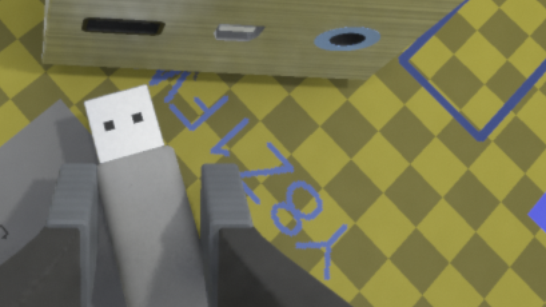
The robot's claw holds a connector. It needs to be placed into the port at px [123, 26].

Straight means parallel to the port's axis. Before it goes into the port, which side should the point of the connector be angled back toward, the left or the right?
It should be angled back toward the right.
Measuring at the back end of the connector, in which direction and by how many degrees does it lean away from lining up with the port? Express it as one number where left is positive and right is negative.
-16°
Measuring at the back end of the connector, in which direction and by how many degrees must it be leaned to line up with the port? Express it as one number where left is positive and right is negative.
+16°
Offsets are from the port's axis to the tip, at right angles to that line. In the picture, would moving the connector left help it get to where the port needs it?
No
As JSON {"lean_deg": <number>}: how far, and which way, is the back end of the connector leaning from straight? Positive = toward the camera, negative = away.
{"lean_deg": -2}
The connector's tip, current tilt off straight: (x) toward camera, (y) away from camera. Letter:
x
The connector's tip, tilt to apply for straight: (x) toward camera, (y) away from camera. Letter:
y
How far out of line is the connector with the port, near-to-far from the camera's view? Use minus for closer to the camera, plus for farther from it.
+13.5 mm
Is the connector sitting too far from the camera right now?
Yes
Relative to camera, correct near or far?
Near
